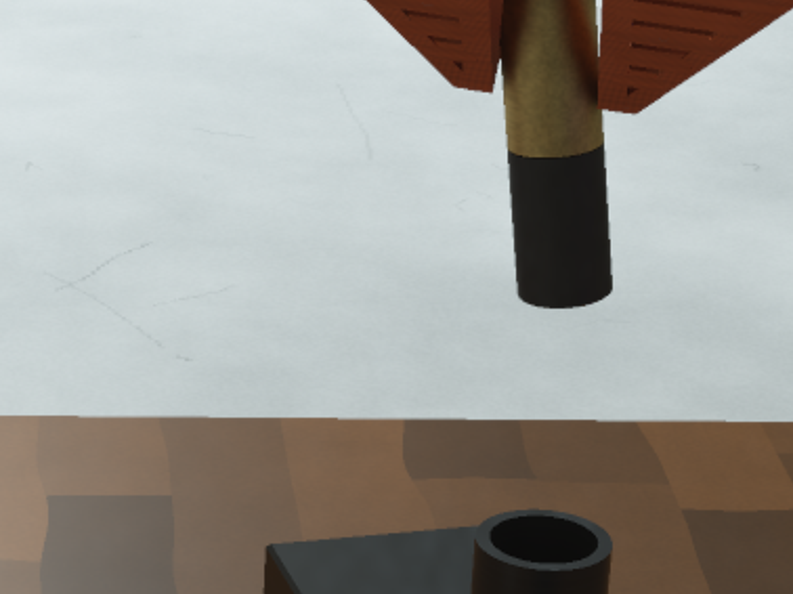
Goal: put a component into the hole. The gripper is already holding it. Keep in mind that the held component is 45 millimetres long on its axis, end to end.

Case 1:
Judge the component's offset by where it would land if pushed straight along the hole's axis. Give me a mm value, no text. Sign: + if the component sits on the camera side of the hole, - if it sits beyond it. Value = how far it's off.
-1.7

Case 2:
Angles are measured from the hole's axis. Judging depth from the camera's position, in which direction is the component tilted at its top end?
Away from the camera's position

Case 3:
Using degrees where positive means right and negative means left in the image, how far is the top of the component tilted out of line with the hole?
-8°

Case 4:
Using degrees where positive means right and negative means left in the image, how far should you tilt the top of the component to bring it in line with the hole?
8°
